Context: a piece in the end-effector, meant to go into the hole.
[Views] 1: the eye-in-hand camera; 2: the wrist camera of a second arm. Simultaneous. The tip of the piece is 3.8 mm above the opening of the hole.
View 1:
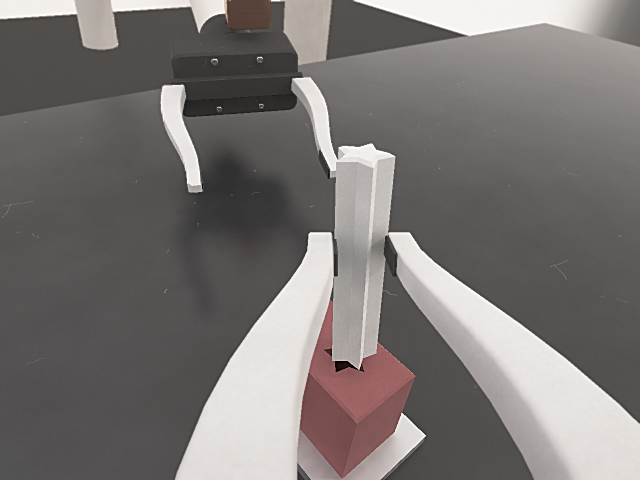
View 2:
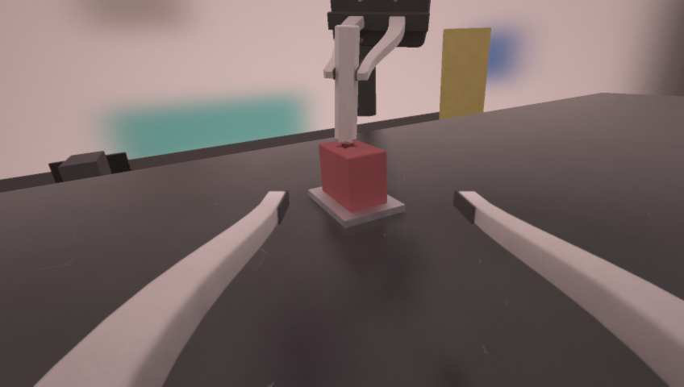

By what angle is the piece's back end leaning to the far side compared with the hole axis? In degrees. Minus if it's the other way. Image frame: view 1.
+4

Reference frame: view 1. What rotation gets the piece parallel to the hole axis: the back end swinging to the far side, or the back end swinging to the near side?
near side

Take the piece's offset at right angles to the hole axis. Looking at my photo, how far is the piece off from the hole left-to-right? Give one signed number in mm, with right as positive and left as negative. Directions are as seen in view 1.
+1.7 mm

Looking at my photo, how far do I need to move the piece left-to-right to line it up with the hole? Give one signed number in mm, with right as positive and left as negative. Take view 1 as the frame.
-1.7 mm

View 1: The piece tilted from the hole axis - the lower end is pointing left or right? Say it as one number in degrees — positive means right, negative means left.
+6

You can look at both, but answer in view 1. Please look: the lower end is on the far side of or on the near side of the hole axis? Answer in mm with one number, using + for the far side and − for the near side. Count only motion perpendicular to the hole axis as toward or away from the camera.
-1.4

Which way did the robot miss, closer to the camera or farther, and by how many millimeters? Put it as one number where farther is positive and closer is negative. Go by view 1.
-1.4 mm

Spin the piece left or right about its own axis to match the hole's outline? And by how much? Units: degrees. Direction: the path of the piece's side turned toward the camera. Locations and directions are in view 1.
right, 28°

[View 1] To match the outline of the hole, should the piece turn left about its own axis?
no

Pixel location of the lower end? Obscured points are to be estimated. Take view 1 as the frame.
(352, 353)

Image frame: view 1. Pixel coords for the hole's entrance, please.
(347, 355)

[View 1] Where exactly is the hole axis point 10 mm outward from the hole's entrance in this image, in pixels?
(350, 339)

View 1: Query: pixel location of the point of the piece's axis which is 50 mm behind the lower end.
(358, 245)

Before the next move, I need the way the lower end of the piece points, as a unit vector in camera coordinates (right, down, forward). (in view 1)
[0.00, 0.84, 0.54]

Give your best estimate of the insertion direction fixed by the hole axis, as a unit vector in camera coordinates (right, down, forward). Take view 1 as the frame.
[-0.10, 0.79, 0.61]

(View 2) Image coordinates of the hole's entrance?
(346, 145)

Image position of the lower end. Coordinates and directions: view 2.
(345, 140)

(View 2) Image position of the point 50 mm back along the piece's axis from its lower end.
(346, 74)

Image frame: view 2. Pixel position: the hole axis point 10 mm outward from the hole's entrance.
(346, 133)

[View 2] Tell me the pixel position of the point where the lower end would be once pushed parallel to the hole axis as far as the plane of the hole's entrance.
(345, 145)

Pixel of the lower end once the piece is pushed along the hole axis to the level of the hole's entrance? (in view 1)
(350, 359)
